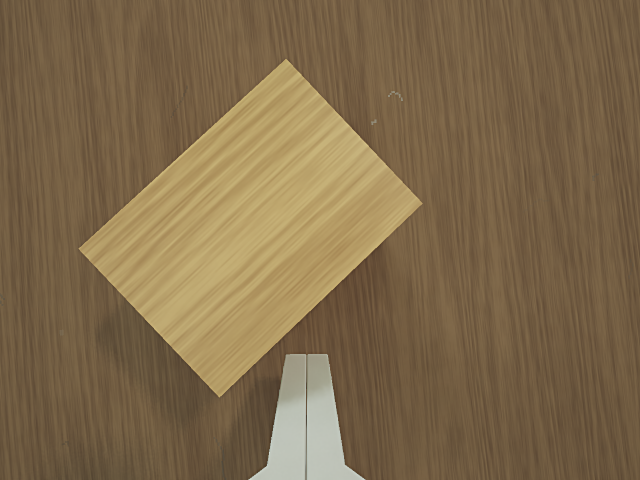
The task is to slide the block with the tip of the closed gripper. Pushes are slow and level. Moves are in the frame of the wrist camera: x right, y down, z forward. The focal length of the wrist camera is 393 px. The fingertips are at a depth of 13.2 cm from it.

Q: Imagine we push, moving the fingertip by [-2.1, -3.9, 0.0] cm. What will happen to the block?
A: It slides, and turns clockwise by about 30° (seen from above).

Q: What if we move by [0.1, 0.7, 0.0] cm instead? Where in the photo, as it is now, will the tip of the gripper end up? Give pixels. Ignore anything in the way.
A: [308, 390]

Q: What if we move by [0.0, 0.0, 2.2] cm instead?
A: [308, 350]

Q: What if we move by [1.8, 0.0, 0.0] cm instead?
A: [361, 369]

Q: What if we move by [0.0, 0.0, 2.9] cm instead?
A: [309, 345]
